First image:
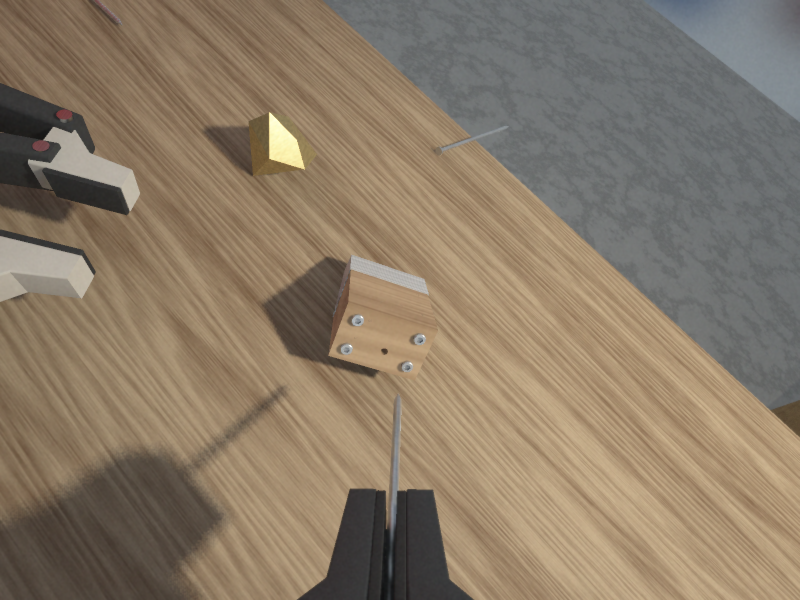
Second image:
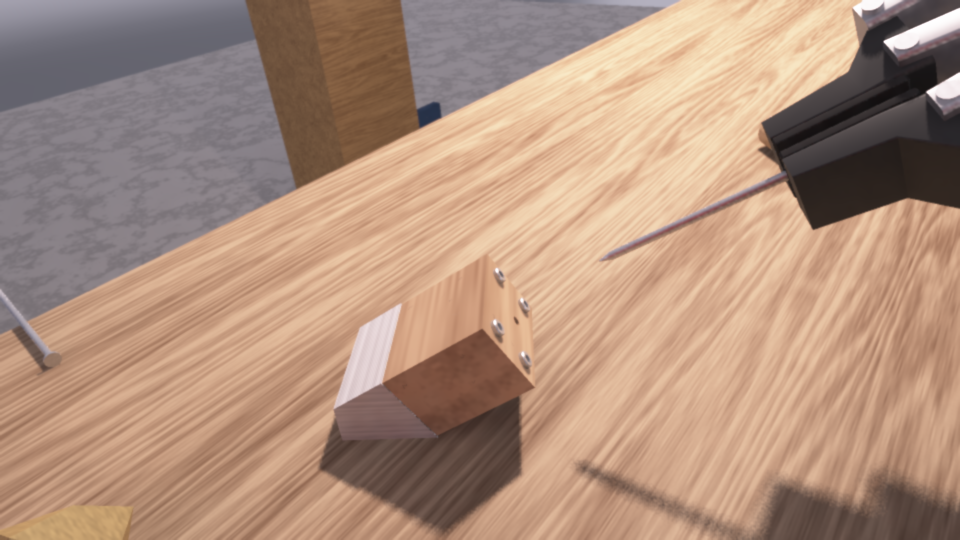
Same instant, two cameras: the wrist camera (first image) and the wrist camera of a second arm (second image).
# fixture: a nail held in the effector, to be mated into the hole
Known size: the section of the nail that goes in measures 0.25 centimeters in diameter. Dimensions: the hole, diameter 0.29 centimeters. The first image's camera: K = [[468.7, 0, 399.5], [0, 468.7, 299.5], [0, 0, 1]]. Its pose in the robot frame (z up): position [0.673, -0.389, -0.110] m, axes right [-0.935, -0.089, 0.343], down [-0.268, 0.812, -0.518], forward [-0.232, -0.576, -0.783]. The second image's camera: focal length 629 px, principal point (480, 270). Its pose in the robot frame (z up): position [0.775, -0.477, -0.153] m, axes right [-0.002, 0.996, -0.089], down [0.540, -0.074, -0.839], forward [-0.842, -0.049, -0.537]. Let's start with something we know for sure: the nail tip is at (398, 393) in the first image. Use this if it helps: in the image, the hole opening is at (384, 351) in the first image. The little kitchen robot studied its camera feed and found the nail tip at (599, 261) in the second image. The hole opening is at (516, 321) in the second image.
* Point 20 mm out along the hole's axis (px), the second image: (576, 288)
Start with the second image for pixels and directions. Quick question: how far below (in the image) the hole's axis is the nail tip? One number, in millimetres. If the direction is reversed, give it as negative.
-3.7
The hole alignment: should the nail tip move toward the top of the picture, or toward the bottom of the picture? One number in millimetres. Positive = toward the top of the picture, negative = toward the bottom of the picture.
-3.7
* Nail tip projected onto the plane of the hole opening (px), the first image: (393, 348)
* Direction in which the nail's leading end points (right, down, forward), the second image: [-0.82, 0.41, 0.40]
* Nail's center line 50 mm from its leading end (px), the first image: (392, 523)
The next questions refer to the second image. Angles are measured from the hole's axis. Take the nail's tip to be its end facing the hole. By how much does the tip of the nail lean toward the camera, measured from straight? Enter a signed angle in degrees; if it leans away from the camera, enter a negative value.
-3°
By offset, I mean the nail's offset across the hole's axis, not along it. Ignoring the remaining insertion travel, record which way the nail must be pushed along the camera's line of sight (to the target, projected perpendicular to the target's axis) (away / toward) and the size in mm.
Toward, 1.1 mm
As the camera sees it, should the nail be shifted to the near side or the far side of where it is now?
the near side
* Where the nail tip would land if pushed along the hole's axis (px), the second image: (511, 309)
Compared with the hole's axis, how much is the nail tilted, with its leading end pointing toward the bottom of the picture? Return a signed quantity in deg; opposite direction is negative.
-4
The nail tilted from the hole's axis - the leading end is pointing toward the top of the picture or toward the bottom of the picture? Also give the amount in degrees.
Up, 4 degrees
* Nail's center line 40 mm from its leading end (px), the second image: (744, 194)
